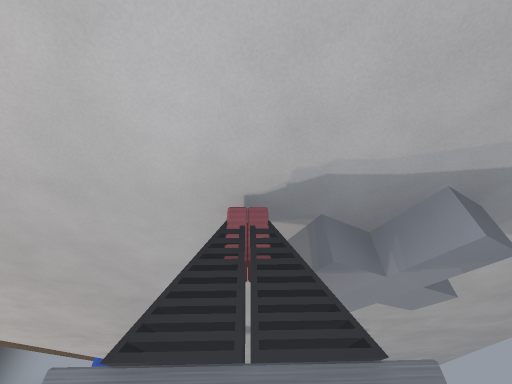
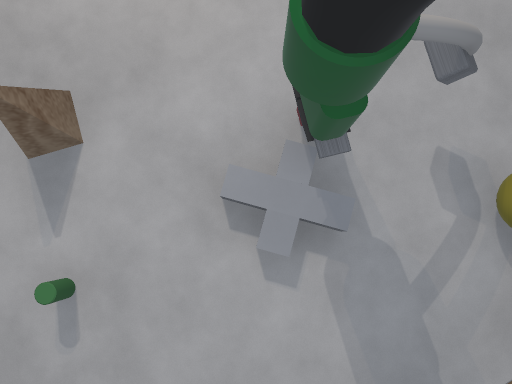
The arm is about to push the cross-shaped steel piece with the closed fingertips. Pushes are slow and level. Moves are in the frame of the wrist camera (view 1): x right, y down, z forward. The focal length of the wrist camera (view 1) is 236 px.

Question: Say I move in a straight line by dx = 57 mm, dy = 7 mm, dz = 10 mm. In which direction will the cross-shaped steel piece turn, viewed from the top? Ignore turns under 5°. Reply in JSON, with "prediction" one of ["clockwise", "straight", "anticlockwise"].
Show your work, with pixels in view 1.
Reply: The push goes from [247, 220] to [368, 233].
In view 1, it goes mostly right.
The center of mass is at [373, 269]. Projected to the push's height, it's at [369, 258].
The push's line passes above the center of mass.
Pushing right, above the center of mass, turns it clockwise.
Answer: {"prediction": "clockwise"}

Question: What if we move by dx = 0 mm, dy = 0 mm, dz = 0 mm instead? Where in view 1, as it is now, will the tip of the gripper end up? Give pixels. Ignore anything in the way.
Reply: [247, 220]
